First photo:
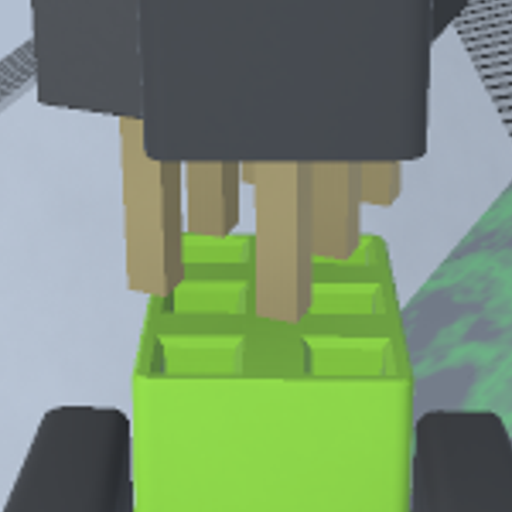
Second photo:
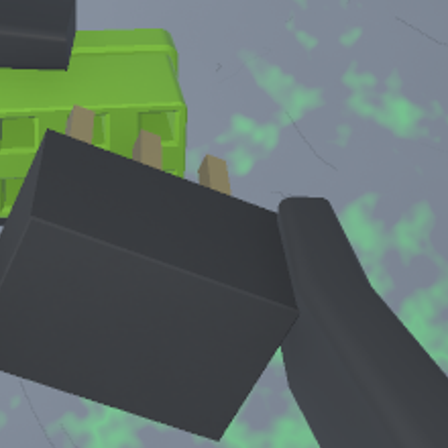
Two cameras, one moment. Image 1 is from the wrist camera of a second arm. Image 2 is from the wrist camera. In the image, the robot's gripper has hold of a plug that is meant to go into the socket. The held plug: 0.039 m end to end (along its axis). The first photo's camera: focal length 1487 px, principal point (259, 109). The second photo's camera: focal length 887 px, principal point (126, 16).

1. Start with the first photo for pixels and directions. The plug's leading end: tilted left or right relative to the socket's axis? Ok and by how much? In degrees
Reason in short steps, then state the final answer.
Leading end at (273, 237)
10 mm back along its center line: (272, 137)
If it were straight, that would be at (274, 133)
The difference has a component of 1.5 px left
At about 11.15 px/mm, that's 1.5 / 11.15 = 0.1 mm
Its back end leans asin(0.1 / 10) = 1° that way, so its leading end points right
So: 1° right

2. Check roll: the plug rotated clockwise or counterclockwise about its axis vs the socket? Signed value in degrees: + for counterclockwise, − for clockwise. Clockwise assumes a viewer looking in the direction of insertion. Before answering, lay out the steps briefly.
Across its leading end, its midline runs from (196, 224) to (353, 252)
Matched to the socket, that would run from (188, 238) to (358, 237)
So it's rolled about 22° clockwise
So: -22

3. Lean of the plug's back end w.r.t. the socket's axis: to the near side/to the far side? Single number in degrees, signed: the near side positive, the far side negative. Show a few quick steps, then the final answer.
Leading end at (273, 237)
10 mm back along its center line: (272, 137)
If it were straight, that would be at (274, 133)
The difference has a component of 3.5 px to the near side
At about 3.07 px/mm, that's 3.5 / 3.07 = 1.1 mm
Its back end leans asin(1.1 / 10) = 6° that way, so its leading end points to the far side
So: 6

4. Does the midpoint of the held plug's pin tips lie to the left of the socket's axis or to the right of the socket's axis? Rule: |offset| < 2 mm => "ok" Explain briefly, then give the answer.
Leading end at (273, 237), socket at (273, 297)
Gap along the axis ≈ 2.9 mm
Pushed straight in, it lands at (273, 267)
Its miss has a component of 0.7 px left
Scale that way ≈ 11.12 px/mm
Offset = 0.7 / 11.12 = 0.1 mm
So: ok

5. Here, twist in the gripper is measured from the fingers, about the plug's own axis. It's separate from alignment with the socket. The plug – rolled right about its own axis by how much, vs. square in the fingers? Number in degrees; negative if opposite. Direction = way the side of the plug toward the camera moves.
-22

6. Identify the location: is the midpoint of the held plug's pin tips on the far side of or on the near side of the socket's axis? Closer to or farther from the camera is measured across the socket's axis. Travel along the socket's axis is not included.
far side

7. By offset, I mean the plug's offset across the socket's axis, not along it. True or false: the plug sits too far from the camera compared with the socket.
True

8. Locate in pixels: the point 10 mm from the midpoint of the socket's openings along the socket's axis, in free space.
(274, 188)

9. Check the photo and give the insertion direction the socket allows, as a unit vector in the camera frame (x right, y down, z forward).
[0.00, 0.97, 0.26]

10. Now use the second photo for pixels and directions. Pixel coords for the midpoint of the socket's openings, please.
(88, 162)

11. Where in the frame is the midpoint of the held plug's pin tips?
(133, 169)

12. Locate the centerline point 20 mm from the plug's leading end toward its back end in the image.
(131, 242)

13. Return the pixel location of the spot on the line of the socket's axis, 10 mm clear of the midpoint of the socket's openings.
(92, 196)

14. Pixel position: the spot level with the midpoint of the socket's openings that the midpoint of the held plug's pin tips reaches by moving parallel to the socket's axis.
(131, 160)

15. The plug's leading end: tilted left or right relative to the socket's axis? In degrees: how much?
6° right

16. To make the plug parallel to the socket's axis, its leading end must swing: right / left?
left

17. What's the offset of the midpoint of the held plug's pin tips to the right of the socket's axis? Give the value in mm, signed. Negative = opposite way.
7.3

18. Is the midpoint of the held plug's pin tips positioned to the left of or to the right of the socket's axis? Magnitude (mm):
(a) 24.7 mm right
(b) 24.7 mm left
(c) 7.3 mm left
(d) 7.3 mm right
d
